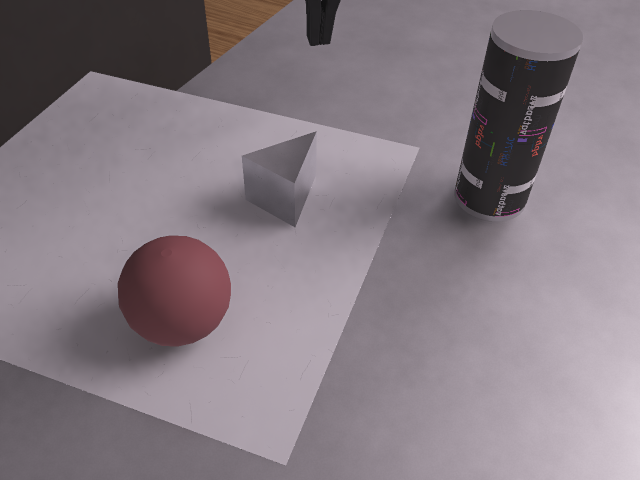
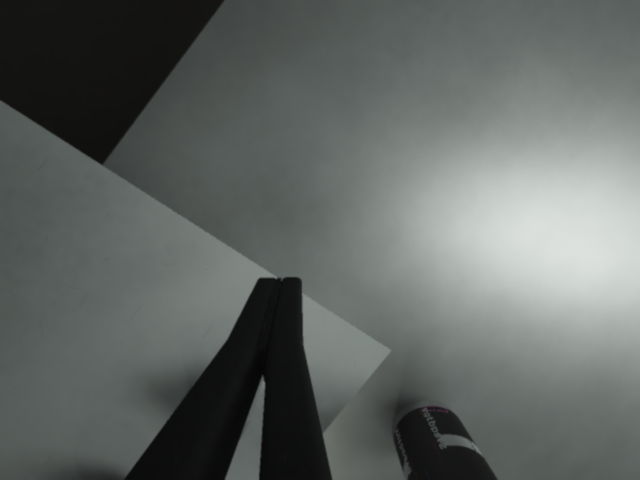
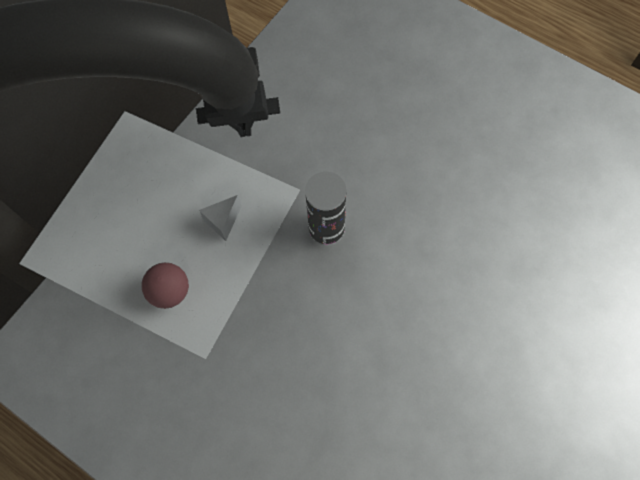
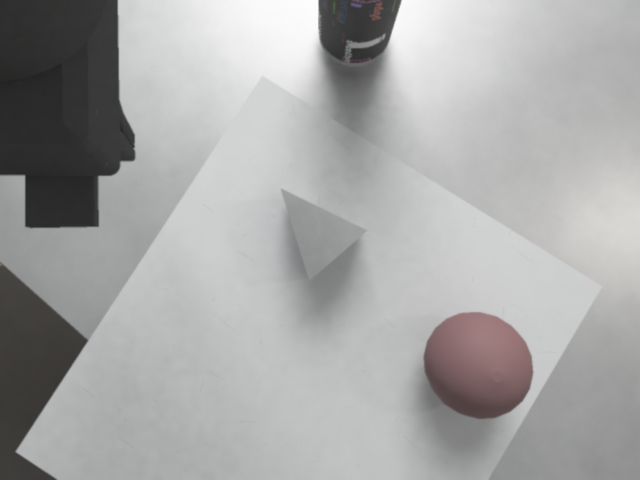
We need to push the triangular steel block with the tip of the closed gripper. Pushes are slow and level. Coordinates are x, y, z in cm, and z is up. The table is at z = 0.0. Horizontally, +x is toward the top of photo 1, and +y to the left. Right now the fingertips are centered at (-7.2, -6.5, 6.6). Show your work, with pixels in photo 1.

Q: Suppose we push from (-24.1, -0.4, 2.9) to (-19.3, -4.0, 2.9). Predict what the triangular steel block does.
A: Center of mass: (285, 178)
Path: (223, 217) to (282, 171)
The line of the push goes through the center of mass.
That leaves almost no lever to turn it.
Answer: It slides along with almost no turn.
